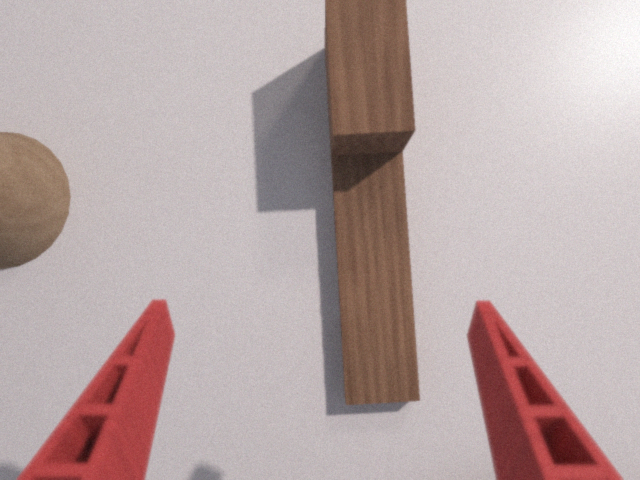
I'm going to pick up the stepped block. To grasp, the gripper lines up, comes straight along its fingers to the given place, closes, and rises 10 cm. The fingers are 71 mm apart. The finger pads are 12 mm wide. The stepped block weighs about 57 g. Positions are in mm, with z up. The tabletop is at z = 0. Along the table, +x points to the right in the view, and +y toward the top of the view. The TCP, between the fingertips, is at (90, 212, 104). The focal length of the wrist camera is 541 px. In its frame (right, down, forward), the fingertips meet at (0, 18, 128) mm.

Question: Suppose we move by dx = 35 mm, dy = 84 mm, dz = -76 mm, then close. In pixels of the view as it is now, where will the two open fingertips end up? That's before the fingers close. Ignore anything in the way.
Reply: (319, 87) and (502, 87)

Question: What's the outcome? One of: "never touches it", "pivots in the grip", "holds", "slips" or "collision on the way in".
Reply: holds

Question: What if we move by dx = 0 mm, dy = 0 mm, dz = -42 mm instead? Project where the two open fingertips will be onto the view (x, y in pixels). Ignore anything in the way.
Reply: (207, 309) and (434, 310)

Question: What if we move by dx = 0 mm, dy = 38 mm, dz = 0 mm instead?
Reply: (174, 161) and (467, 162)

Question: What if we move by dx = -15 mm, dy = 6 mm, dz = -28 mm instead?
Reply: (146, 292) and (392, 293)

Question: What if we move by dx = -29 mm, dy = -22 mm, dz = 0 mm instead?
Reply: (45, 414) and (350, 415)

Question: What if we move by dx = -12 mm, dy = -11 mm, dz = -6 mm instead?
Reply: (126, 362) and (414, 363)

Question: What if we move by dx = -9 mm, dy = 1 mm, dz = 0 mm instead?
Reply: (132, 315) and (433, 316)

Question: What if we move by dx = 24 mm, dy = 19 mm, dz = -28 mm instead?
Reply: (280, 246) and (524, 247)
